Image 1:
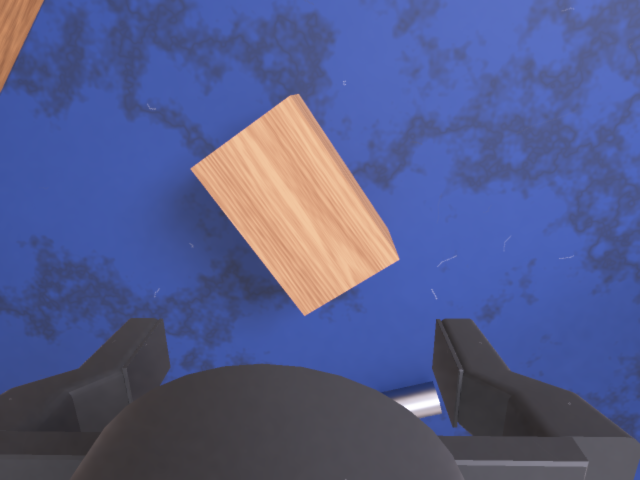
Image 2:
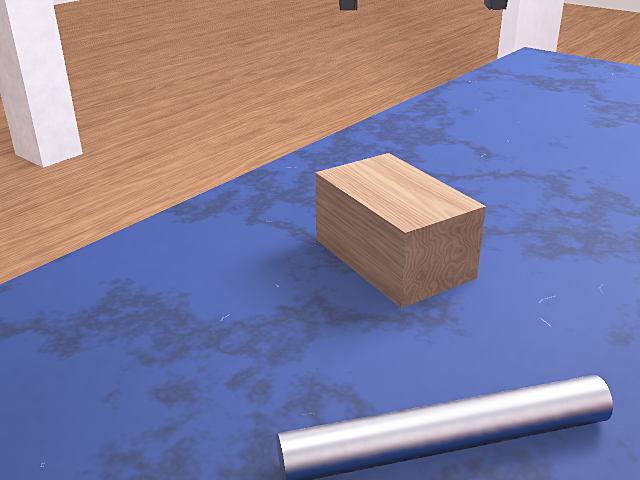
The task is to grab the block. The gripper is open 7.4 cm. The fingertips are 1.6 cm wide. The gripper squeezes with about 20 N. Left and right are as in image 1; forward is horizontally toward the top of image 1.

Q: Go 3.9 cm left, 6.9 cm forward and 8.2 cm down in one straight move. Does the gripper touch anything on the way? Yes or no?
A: No
